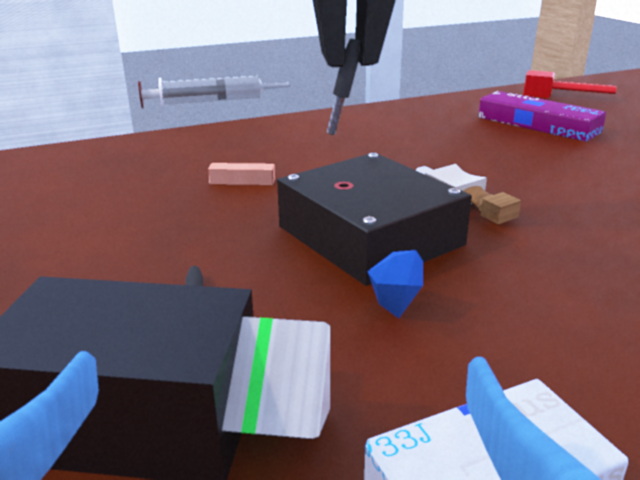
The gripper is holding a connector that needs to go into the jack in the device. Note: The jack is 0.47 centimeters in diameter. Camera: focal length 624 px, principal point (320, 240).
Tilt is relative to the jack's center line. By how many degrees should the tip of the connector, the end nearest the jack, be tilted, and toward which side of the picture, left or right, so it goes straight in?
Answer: 14° to the right
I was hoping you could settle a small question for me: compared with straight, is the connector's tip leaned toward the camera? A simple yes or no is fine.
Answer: No
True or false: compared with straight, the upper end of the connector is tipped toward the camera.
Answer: True
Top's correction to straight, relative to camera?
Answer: 4° away from the camera.
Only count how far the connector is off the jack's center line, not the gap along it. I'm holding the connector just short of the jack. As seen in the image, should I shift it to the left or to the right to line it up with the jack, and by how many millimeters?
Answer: To the right, 6 mm
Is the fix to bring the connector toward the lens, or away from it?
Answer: Toward the lens, 5 mm.
